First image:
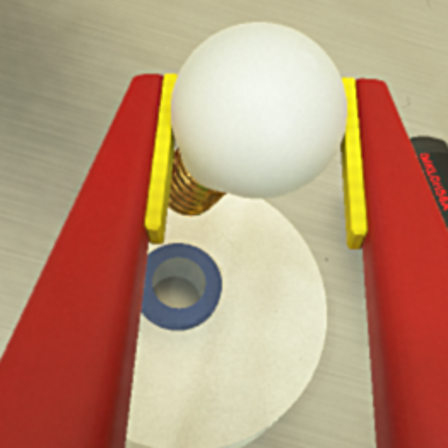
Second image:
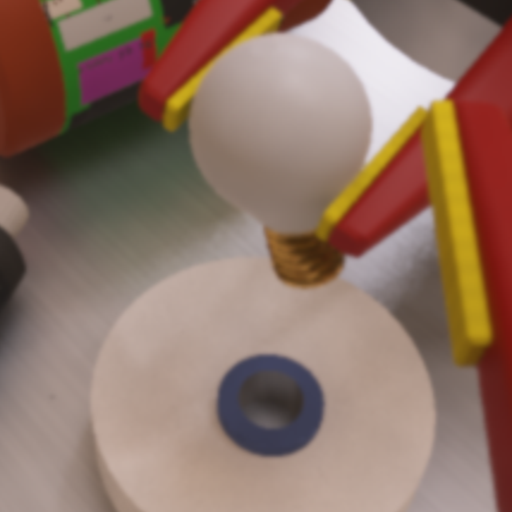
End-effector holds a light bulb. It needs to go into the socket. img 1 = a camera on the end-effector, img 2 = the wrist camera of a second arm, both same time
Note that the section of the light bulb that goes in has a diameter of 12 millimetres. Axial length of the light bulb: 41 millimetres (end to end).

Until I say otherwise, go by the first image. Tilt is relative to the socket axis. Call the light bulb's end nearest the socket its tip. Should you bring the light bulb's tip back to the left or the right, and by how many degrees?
The right, 18°
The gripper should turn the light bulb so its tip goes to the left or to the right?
So the tip goes to the right.
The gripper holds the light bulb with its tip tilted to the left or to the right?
The tip is tilted to the left.
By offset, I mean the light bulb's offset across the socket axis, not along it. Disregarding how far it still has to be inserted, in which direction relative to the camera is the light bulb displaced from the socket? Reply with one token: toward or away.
toward
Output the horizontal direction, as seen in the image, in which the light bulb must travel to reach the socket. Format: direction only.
right
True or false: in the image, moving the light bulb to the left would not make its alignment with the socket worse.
False
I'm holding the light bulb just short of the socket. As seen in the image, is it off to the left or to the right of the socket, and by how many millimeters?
To the left, 2.9 mm
